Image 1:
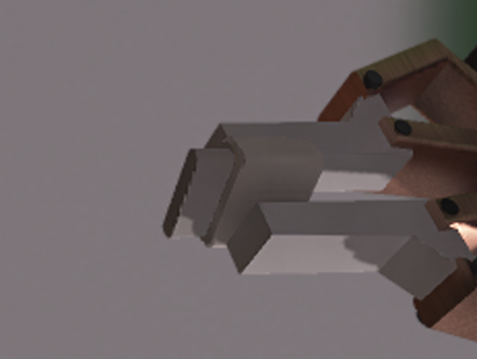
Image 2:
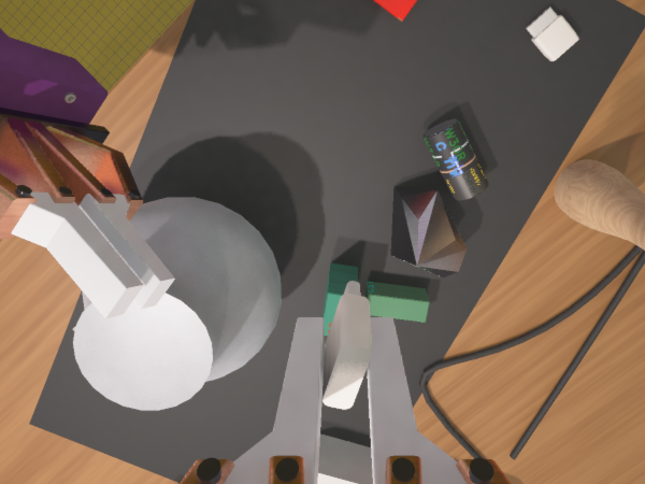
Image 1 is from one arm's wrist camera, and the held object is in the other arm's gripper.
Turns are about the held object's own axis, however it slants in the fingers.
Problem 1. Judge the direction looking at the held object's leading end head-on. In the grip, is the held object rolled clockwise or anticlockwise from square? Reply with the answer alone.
anticlockwise
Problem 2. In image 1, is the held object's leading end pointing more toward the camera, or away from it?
toward
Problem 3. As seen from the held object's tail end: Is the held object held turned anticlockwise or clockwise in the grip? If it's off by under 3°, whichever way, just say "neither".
clockwise
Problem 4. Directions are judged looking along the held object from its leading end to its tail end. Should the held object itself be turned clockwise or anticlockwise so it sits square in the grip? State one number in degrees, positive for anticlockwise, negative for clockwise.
-15
